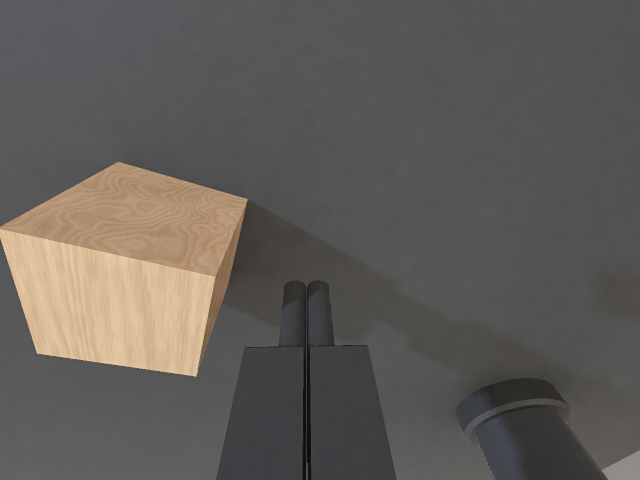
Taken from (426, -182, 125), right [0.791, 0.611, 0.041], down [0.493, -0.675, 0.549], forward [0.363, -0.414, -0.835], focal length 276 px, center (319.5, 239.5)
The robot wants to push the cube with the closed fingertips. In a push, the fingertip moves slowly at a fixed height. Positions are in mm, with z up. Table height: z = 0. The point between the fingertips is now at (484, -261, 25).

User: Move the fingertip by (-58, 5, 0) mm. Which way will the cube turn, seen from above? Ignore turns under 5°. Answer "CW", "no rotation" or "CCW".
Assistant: CCW

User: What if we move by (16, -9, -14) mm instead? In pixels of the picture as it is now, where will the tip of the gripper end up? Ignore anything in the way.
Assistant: (319, 298)

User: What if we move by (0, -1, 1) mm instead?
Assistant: (305, 298)

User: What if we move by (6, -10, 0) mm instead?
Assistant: (303, 311)

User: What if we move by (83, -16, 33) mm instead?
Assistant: (415, 424)

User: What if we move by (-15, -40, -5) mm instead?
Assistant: (240, 320)

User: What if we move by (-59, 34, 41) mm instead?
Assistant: (192, 231)

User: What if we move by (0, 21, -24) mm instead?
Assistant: (329, 239)
